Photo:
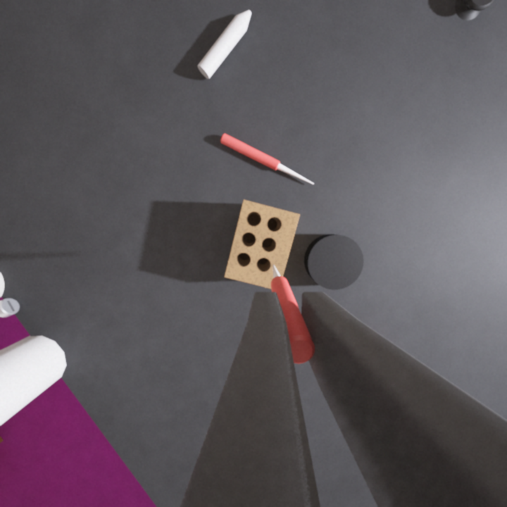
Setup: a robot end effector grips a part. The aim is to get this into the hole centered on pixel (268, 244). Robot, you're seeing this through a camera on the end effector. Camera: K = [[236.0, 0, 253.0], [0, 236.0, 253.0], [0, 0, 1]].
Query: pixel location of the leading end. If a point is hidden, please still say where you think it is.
(273, 265)

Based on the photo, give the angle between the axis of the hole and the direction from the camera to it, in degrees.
6

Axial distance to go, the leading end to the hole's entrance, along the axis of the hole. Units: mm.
Can't tell exactly from nearly end-on: about 24 to 46 mm. A look from the side would settle it.

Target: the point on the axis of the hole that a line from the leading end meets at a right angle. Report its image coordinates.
(272, 249)

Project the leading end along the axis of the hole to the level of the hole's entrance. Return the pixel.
(269, 257)

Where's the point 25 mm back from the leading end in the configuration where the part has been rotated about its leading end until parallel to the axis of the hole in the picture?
(276, 272)

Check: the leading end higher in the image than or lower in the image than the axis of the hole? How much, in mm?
12 mm lower

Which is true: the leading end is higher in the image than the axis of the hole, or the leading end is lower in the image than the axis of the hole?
Lower

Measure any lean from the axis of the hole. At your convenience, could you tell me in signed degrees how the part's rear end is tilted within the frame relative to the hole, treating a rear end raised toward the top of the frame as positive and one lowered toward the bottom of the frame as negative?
-4°

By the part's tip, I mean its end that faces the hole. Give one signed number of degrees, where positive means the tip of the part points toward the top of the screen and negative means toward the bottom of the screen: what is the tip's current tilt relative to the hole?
4
